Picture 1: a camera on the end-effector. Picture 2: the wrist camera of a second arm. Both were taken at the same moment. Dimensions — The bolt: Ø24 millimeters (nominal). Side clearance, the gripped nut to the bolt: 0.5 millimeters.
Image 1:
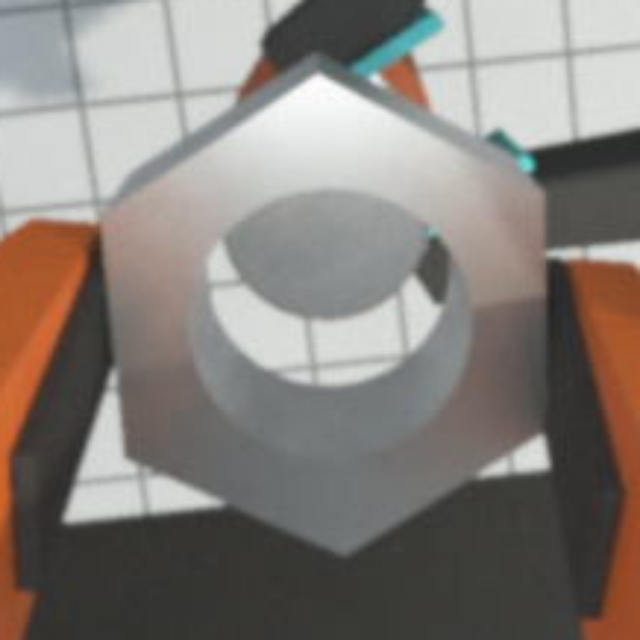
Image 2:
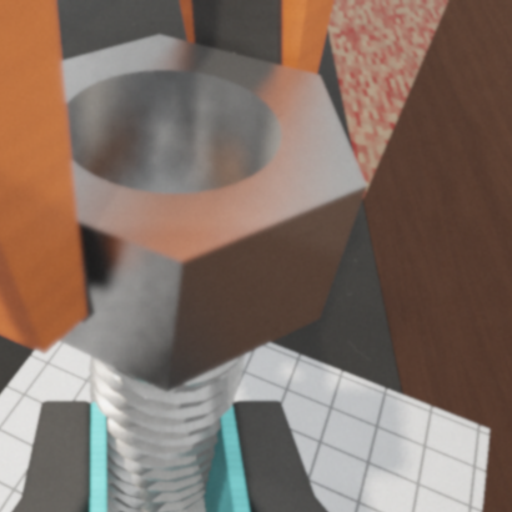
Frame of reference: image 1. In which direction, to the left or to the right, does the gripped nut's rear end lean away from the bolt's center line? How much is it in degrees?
Right, 2°
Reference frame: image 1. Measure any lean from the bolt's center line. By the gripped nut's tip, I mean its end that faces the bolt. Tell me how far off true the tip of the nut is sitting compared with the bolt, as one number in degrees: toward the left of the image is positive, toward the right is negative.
2°
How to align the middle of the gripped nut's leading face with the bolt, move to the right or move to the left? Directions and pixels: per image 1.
Left
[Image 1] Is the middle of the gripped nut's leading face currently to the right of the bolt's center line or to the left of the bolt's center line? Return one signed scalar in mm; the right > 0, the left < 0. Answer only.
0.6
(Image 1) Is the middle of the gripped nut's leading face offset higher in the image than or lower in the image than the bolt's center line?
Lower
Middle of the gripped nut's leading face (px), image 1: (329, 270)
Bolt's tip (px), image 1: (324, 222)
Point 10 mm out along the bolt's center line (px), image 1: (322, 244)
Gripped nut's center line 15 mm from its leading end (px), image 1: (331, 310)
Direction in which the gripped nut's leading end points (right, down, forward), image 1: [-0.10, -0.26, 0.96]
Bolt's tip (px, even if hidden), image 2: (169, 319)
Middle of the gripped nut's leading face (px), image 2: (158, 257)
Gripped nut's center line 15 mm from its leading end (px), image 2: (165, 164)
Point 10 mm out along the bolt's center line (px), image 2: (174, 269)
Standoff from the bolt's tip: 11.5 mm
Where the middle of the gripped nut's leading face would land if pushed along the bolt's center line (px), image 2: (153, 315)
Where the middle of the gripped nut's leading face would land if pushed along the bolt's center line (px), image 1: (331, 243)
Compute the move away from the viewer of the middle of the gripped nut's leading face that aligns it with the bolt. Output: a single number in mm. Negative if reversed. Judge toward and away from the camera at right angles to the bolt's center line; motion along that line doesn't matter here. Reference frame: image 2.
-0.4
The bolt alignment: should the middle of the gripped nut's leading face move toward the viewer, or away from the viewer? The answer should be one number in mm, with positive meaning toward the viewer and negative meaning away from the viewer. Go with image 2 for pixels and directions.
0.4
